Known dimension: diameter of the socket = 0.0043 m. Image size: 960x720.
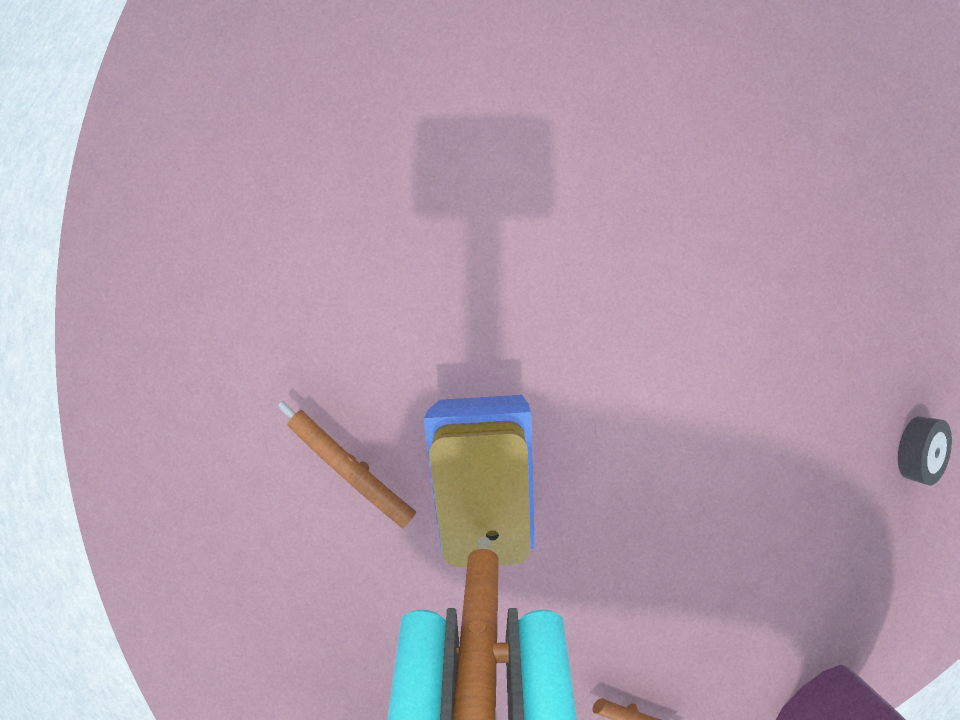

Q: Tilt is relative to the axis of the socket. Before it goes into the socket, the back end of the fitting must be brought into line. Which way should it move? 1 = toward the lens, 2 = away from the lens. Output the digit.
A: 1
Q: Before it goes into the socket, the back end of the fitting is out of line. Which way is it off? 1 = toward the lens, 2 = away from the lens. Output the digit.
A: 2
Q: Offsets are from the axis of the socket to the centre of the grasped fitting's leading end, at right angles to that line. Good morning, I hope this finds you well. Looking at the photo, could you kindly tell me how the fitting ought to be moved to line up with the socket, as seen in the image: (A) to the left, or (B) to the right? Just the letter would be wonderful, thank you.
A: B
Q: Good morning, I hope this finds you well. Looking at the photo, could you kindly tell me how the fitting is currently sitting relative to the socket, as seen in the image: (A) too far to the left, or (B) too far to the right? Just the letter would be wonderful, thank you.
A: A
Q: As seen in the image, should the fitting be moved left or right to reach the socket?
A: Right
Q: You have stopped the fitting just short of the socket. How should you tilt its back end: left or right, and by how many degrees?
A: Right, 2°
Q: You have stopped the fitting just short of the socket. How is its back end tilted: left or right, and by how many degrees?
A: Left, 2°
